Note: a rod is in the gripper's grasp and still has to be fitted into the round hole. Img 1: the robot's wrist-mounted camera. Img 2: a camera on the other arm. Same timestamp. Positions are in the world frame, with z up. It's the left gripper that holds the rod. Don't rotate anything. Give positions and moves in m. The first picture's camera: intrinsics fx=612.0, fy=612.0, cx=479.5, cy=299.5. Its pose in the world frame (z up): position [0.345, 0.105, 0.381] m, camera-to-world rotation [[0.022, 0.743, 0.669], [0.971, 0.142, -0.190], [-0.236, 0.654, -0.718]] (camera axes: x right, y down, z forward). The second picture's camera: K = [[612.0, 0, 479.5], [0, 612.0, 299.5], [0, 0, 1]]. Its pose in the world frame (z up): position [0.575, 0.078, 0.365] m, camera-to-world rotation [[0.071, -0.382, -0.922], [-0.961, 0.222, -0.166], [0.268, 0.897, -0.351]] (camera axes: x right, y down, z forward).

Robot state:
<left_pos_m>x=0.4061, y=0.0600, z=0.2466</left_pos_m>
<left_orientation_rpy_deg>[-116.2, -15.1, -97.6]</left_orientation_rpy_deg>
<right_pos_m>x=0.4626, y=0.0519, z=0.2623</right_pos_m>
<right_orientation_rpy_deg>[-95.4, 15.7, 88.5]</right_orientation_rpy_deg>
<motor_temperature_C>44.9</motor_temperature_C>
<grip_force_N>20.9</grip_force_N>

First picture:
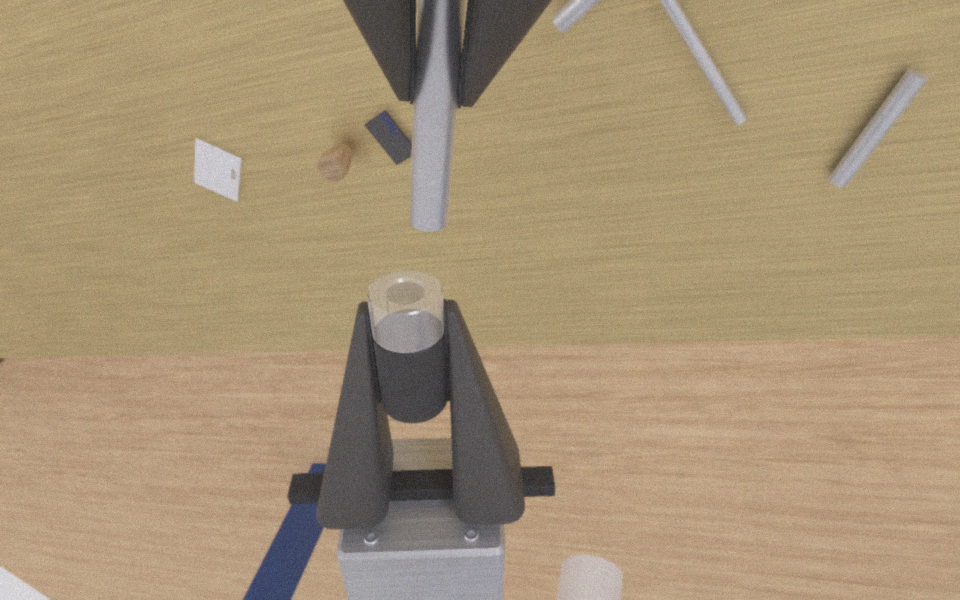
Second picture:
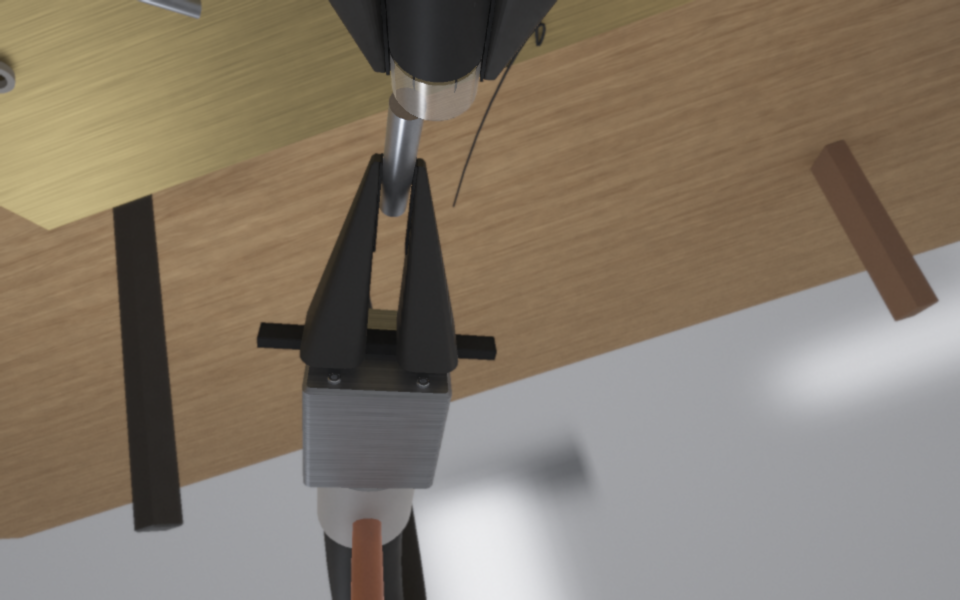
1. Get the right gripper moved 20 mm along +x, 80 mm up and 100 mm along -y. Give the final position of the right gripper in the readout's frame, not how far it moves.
x=0.4826, y=-0.0481, z=0.3423

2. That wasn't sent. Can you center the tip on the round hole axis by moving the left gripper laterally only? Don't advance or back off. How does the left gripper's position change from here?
x=-0.0008, y=-0.0051, z=0.0083
